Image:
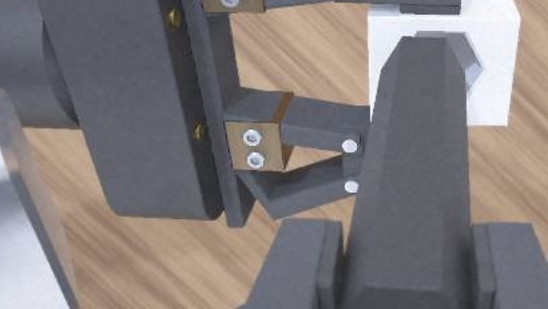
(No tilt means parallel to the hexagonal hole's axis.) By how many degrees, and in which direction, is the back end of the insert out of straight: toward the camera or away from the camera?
3°, away from the camera

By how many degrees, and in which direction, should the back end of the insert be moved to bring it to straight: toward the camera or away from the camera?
3°, toward the camera

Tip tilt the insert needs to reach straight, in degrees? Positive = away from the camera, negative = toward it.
+3°

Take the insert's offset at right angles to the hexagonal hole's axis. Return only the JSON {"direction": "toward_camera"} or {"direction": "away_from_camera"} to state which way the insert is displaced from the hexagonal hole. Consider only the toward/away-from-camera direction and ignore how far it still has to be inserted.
{"direction": "toward_camera"}

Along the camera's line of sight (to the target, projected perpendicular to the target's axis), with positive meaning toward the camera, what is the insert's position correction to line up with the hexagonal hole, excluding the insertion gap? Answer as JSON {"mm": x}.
{"mm": -2}

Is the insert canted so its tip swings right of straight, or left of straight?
Right

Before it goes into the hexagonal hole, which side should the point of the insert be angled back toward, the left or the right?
It should be angled back toward the left.

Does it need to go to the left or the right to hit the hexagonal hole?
right

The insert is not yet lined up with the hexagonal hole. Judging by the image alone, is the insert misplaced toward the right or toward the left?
Toward the left

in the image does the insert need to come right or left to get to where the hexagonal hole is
right
